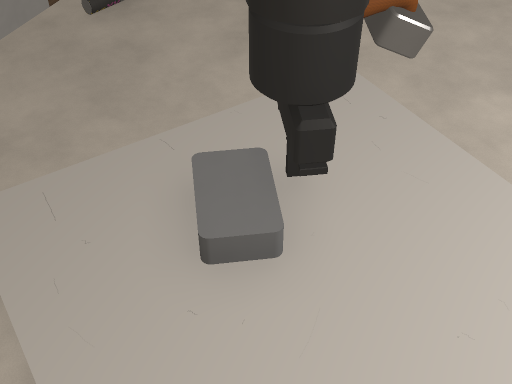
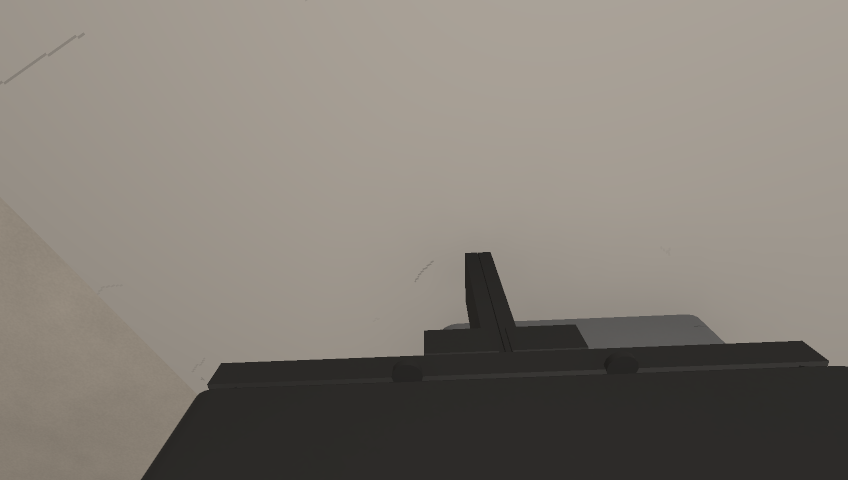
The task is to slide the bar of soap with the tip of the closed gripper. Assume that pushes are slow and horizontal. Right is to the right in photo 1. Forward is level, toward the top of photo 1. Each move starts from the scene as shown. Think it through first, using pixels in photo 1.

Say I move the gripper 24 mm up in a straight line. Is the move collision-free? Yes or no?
Path of the gripper's tip: [296, 173] to [297, 148]
Height above the table: 6 mm to 31 mm
Nothing is in the way.
Answer: Yes

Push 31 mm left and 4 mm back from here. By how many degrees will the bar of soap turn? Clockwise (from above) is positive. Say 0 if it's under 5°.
Center of mass: [235, 202]
Path: [296, 173] to [253, 177]
Looking along the push, its line passes 30 mm right of the center of mass.
Pushing on the right turns it counterclockwise.
Answer: -16
